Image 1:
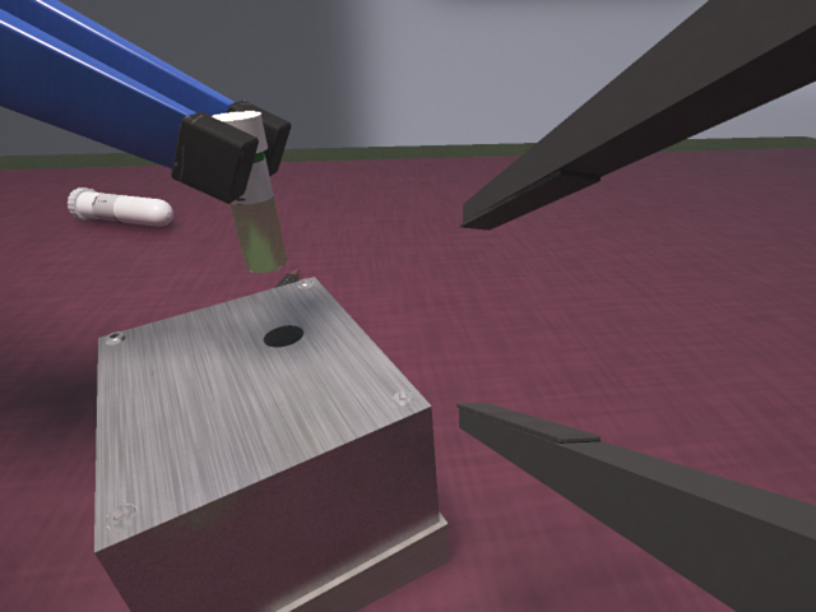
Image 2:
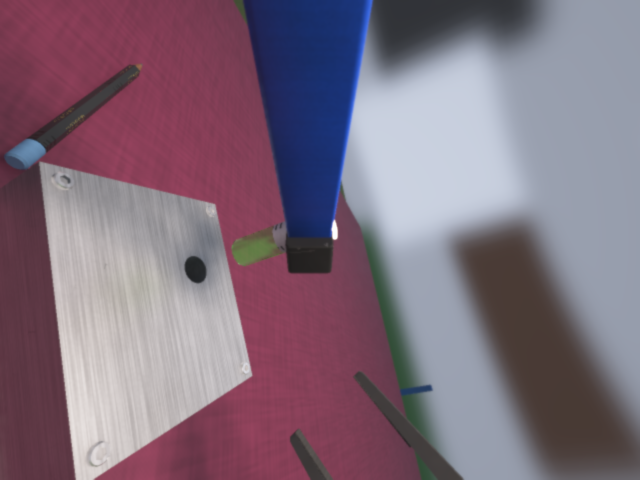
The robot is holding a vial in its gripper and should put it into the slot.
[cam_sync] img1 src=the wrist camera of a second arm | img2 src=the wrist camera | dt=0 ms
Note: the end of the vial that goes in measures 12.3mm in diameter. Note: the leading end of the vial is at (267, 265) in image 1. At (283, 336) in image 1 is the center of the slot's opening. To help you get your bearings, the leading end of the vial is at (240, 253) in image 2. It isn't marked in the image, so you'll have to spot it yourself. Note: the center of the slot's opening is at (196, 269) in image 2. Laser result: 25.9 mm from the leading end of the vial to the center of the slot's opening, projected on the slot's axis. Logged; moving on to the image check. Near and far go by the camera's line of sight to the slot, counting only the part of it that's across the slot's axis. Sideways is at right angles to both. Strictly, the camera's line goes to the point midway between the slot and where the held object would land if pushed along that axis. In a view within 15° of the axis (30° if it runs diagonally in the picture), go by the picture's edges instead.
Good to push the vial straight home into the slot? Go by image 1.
Yes. It's lined up and straight, so guide it straight in.
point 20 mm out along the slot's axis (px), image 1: (271, 282)
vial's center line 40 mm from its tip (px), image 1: (235, 130)
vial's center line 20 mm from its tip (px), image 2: (278, 239)
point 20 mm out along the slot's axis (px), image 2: (229, 257)
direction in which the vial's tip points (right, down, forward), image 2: [-0.89, 0.30, 0.33]
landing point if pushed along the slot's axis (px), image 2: (196, 268)
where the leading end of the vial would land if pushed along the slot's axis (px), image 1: (283, 335)
